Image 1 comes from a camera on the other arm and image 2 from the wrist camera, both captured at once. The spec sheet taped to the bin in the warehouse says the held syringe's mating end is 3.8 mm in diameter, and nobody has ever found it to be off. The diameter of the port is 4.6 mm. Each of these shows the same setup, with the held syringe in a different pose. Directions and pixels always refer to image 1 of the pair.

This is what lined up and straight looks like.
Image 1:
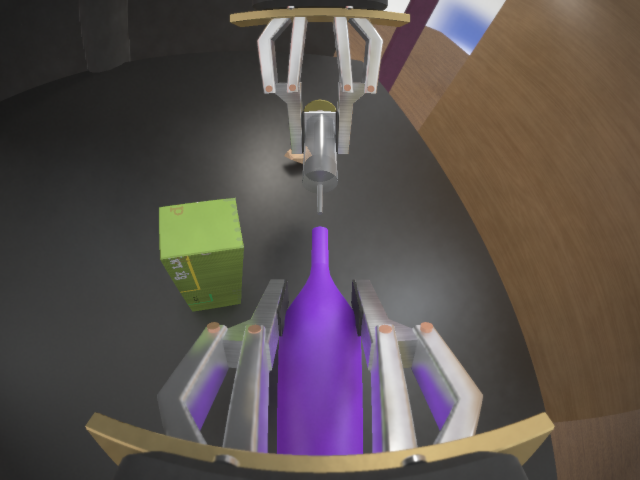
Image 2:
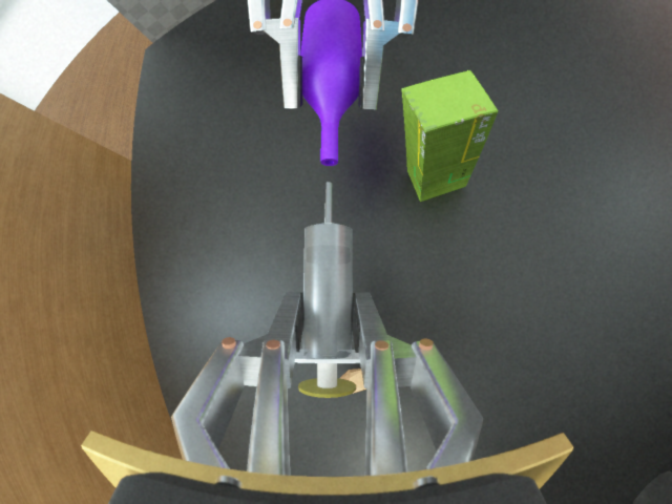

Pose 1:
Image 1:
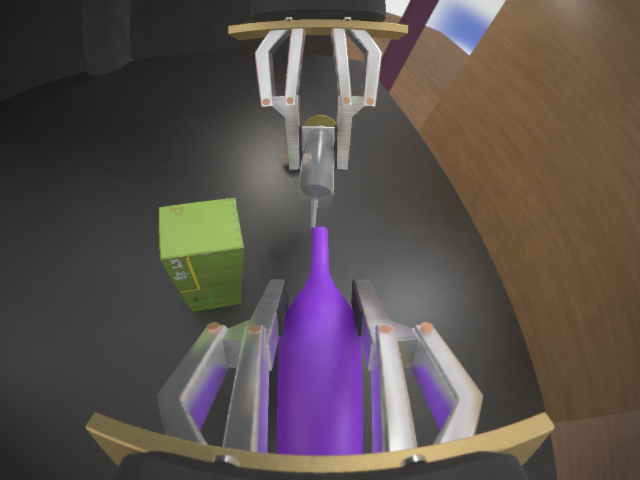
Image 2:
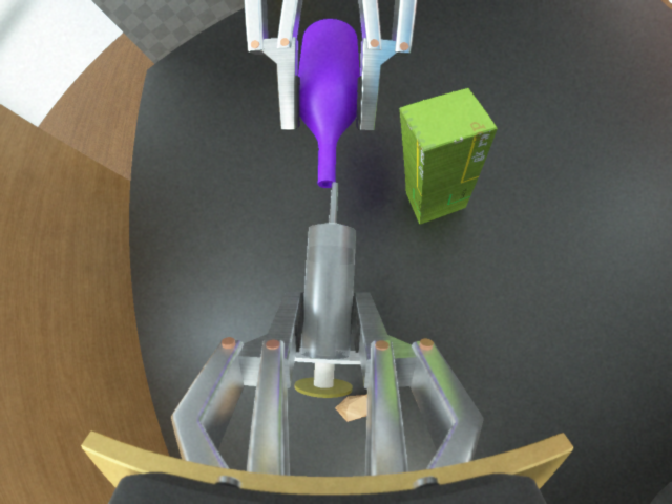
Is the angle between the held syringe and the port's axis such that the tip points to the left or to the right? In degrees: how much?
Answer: 3° left

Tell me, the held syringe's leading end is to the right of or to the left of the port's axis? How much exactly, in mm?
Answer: 4.1 mm left

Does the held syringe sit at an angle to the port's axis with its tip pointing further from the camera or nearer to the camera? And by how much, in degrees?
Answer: 5° nearer
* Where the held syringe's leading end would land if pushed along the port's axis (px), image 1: (312, 229)
